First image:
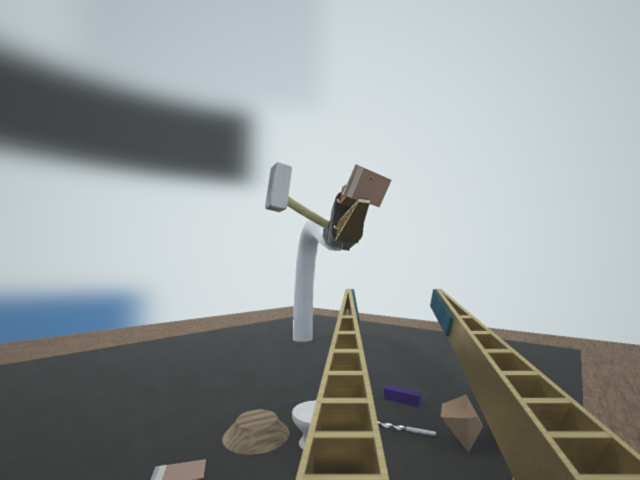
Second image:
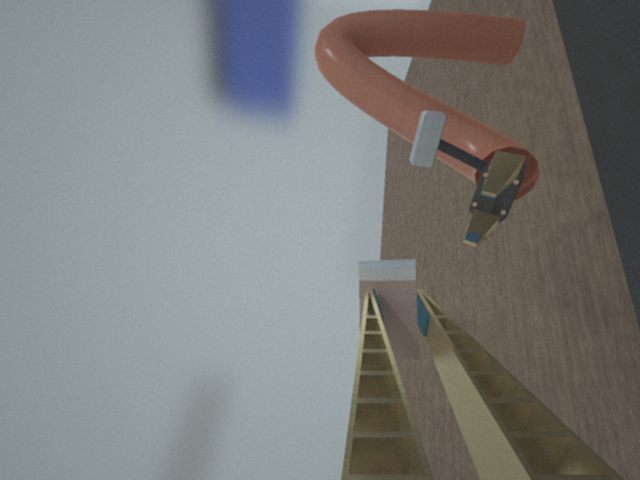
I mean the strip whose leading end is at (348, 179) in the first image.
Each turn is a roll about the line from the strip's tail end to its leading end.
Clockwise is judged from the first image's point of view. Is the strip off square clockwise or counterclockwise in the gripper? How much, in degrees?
27 degrees clockwise
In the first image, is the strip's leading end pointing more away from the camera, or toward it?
Toward
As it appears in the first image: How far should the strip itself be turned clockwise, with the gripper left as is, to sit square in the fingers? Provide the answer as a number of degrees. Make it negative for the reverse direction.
-27
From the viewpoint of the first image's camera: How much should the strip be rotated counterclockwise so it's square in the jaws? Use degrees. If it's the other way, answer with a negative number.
27
